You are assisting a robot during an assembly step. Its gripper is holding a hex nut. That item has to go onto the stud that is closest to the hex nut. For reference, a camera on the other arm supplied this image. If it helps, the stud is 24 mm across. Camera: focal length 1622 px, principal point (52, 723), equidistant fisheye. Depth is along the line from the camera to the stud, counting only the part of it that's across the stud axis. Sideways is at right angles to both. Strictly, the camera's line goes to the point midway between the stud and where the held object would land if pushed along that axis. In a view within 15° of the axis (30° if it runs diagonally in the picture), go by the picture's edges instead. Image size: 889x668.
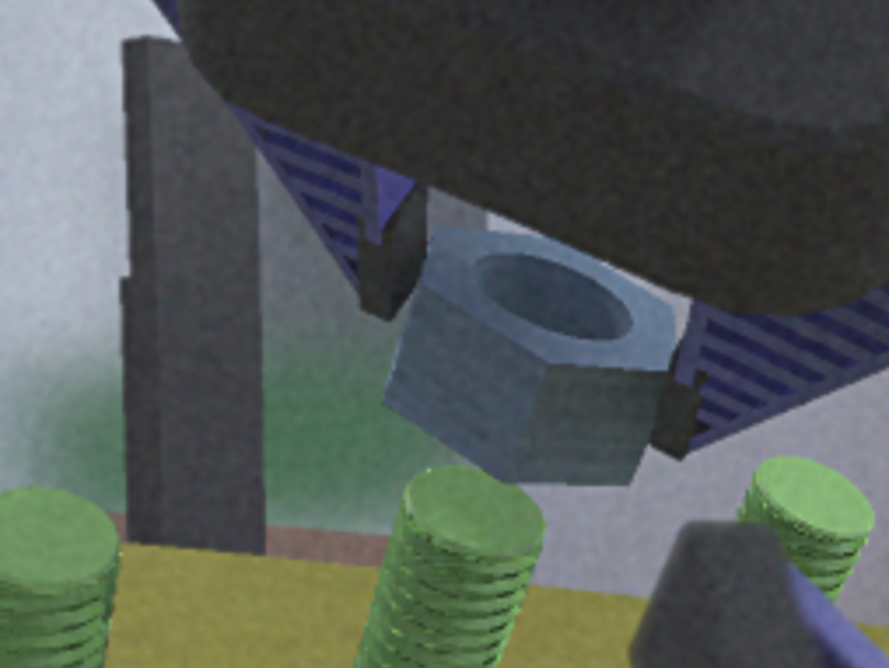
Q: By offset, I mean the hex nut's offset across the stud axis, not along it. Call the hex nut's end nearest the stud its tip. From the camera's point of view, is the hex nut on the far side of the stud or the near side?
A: The far side
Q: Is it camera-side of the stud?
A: No.
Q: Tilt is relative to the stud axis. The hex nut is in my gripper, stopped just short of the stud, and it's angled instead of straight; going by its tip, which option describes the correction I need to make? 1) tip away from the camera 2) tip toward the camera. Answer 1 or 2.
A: 1
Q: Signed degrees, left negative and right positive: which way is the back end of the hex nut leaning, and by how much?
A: +3°
